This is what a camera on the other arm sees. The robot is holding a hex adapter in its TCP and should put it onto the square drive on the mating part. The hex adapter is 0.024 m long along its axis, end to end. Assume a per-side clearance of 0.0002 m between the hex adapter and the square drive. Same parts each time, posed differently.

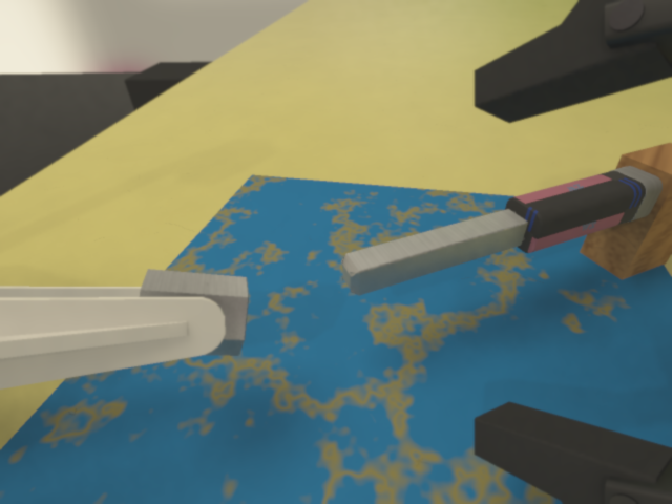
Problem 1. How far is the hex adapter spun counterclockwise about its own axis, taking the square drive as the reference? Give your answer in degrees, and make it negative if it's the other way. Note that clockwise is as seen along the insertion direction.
9
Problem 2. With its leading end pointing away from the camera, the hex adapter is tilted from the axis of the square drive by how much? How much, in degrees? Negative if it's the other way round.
5
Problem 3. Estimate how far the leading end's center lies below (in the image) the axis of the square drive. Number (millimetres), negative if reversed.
2.4
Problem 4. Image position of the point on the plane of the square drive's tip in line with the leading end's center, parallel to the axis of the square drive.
[351, 283]

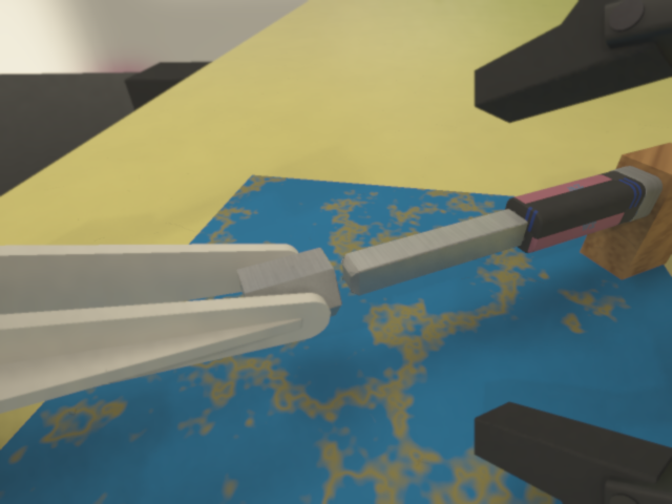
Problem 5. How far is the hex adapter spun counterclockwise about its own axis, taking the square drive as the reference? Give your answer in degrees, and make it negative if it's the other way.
0
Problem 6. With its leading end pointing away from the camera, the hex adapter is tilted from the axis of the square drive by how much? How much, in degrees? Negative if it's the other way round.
0
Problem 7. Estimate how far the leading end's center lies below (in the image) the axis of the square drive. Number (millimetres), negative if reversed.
0.0
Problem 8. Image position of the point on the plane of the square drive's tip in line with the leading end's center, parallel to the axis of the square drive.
[346, 276]

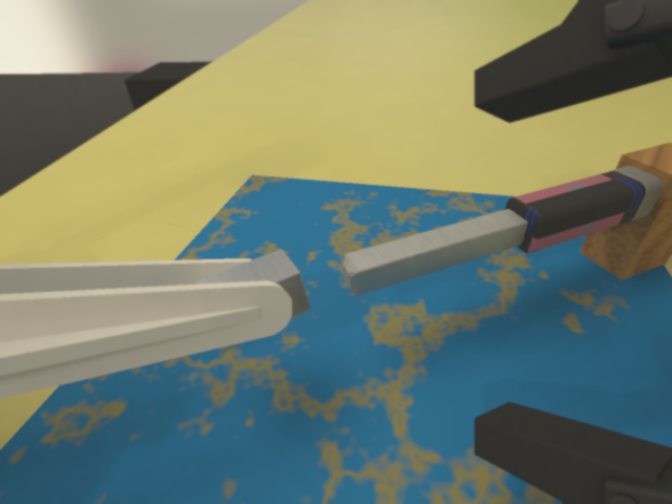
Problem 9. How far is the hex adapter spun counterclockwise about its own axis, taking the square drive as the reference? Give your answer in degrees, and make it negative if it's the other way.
-7
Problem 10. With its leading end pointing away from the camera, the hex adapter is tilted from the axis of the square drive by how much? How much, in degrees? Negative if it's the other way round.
8
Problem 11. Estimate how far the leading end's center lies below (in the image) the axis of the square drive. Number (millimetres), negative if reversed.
-2.5
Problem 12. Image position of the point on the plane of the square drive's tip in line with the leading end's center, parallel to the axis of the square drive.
[345, 267]

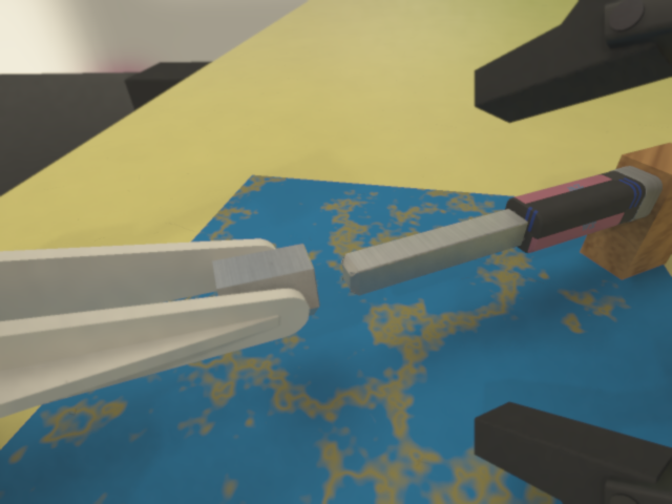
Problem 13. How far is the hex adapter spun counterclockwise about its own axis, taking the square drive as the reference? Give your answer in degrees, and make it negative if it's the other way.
-5
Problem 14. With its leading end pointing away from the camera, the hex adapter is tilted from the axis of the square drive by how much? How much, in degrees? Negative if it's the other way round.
-1
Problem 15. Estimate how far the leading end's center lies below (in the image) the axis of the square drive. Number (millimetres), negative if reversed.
-2.0
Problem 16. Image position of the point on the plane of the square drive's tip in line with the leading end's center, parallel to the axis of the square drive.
[347, 268]
